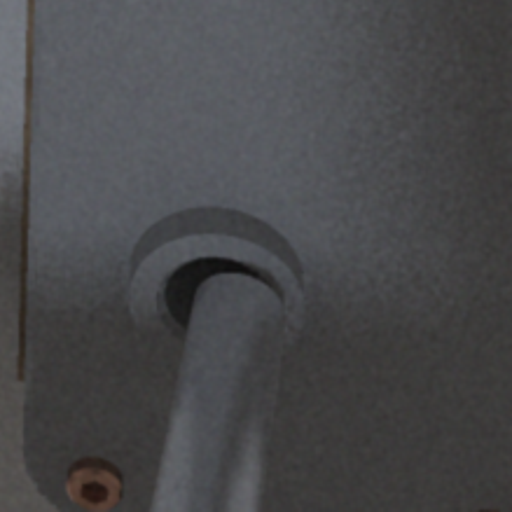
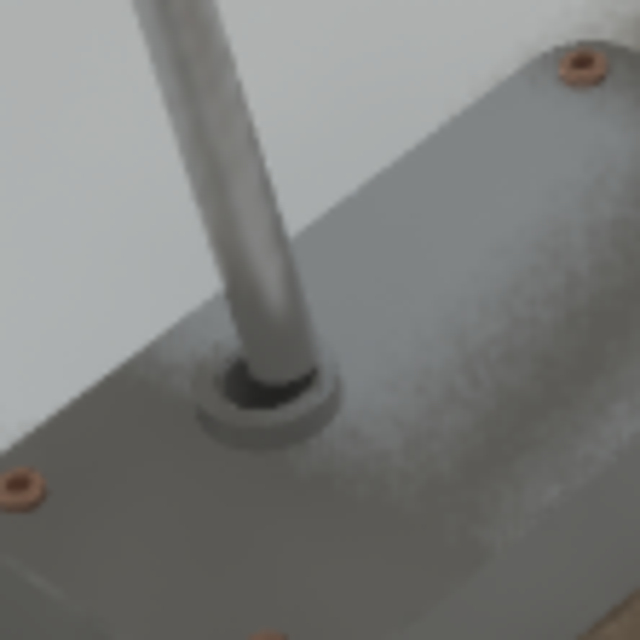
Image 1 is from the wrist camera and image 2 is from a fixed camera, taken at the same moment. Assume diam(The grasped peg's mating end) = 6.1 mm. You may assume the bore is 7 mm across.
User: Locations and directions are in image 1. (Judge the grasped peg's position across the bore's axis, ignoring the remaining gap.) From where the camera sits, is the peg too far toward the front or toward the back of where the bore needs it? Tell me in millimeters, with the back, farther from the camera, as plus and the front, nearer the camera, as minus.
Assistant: -1 mm
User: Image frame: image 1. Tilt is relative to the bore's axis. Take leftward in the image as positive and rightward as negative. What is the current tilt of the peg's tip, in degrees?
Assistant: -8.8°
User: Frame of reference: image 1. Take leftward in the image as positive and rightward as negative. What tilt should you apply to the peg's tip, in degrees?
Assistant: 8.8°
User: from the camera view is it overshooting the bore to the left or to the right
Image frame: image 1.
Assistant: to the right
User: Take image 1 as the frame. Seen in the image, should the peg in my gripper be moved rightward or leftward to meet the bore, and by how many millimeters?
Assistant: Leftward, 2 mm
